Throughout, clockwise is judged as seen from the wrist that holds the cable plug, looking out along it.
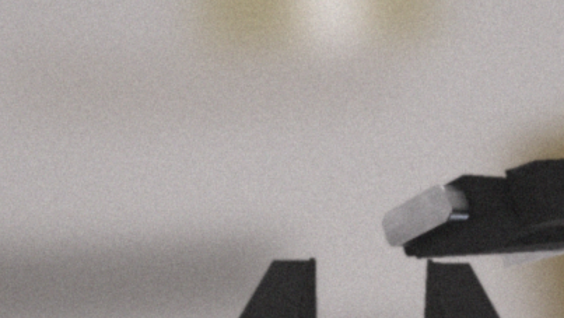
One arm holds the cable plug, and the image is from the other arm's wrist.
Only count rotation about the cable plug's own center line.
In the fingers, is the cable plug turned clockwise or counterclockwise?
Clockwise
